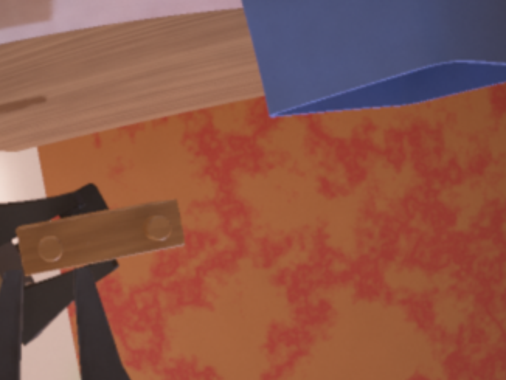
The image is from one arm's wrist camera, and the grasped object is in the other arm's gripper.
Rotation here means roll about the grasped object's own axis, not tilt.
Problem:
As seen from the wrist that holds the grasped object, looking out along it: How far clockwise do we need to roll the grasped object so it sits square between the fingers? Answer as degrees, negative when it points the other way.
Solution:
19

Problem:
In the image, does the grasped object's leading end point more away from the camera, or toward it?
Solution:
toward

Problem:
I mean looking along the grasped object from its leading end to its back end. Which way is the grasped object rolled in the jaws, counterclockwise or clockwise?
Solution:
clockwise

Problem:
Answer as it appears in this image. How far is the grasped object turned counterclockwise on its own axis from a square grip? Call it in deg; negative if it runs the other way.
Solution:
-19
